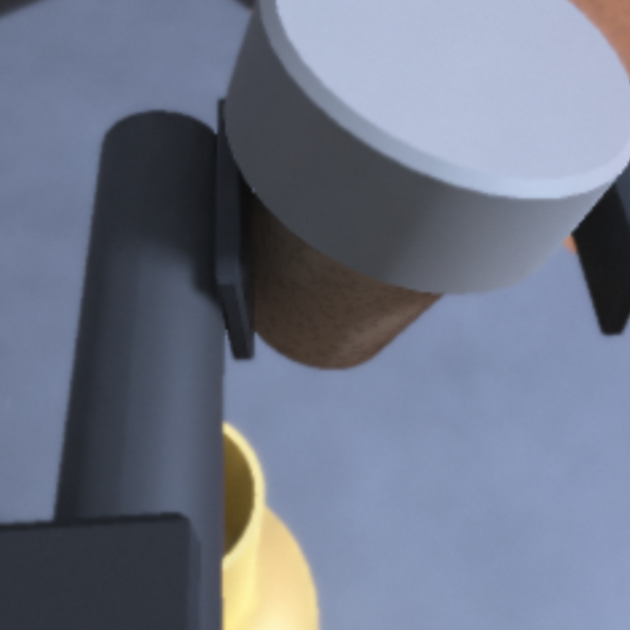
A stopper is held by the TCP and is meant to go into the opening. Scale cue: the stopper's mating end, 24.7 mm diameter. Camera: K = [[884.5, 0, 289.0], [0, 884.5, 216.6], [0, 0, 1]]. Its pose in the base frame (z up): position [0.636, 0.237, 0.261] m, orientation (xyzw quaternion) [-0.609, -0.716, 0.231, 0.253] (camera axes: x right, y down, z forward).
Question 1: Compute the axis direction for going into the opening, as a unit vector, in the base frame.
[0.00, 0.00, -1.00]
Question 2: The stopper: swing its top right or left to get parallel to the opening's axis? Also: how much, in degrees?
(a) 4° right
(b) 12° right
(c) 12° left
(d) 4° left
c
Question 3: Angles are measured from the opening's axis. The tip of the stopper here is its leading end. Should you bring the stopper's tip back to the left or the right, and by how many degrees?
The right, 12°
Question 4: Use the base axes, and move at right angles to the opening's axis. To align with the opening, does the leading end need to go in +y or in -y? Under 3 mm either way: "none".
-y
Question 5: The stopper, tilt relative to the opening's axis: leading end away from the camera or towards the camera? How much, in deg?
2° towards
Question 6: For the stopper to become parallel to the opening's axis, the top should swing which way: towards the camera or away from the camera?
towards
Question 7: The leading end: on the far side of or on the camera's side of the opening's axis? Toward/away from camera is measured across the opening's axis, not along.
far side
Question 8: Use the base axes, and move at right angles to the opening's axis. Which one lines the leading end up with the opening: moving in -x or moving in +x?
+x
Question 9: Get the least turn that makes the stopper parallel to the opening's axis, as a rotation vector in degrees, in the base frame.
[12, 3, 0]
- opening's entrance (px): [171, 492]
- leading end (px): [317, 299]
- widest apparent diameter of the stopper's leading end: 163 px
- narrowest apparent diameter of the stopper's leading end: 124 px
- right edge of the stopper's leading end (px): [392, 314]
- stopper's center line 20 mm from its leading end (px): [378, 185]
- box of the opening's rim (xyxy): [85, 416, 255, 579]
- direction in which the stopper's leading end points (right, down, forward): [-0.29, 0.63, 0.72]
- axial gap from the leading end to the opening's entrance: 43.0 mm
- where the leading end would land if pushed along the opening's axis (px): [287, 458]
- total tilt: 12°
